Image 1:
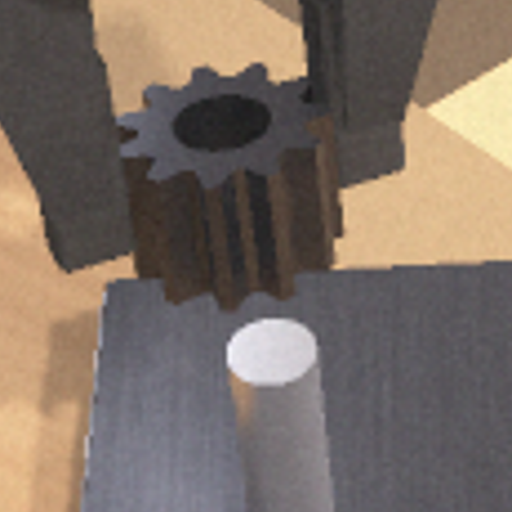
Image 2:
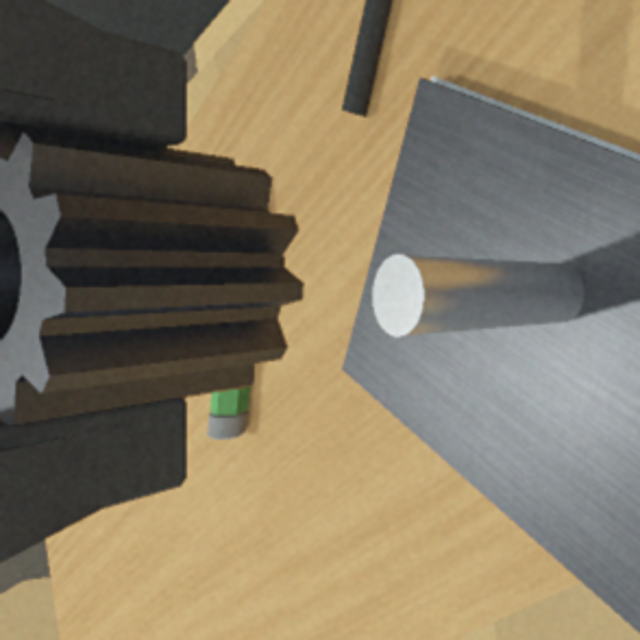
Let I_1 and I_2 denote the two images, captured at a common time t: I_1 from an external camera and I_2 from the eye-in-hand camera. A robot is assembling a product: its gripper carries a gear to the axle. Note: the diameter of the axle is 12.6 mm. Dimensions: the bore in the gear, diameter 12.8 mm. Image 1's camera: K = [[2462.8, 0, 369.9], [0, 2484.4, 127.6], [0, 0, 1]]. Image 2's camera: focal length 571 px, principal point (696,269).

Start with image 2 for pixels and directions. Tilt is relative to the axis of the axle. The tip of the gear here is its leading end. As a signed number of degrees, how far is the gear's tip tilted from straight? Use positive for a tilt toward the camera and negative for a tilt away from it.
-7°
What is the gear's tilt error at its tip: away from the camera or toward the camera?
The tip is off by 7° away from the camera.
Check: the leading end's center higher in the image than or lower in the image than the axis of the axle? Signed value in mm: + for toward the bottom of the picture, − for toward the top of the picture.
-3.0
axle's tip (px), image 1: (271,351)
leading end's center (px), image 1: (238,244)
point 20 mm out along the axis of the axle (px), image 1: (259,244)
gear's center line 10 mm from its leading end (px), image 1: (229,182)
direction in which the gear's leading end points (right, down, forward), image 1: [0.08, 0.83, 0.56]
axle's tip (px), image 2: (397,295)
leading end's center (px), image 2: (228,273)
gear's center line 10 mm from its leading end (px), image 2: (121,274)
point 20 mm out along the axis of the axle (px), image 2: (244,297)
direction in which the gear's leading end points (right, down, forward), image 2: [0.39, 0.00, 0.92]
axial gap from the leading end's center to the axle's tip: 21.5 mm
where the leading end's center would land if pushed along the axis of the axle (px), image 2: (395,276)
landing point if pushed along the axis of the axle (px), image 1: (252,360)
